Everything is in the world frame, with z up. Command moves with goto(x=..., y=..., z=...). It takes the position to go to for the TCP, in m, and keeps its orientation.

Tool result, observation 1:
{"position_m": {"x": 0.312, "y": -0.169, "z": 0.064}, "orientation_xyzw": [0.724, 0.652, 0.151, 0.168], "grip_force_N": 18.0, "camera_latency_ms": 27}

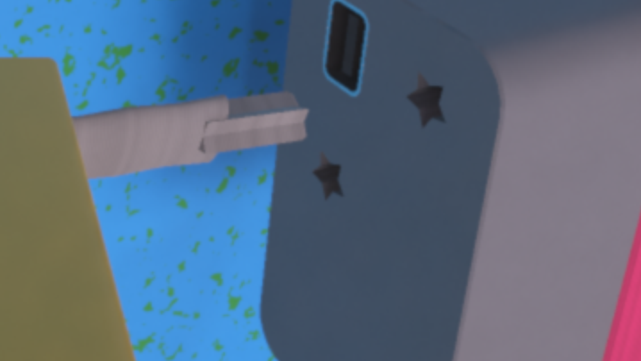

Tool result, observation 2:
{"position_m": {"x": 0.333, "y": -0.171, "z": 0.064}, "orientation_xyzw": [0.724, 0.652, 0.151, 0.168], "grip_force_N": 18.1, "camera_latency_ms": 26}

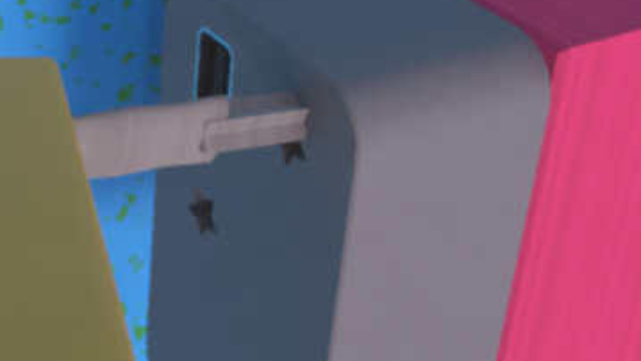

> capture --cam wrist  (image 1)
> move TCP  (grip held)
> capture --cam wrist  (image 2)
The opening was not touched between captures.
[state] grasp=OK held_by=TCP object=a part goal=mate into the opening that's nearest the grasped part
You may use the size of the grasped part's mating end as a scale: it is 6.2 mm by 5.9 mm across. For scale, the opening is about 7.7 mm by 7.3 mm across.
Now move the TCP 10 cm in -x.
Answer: goto(x=0.233, y=-0.171, z=0.064)
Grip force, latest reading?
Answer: 18.1 N
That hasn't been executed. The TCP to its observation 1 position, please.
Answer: goto(x=0.312, y=-0.169, z=0.064)
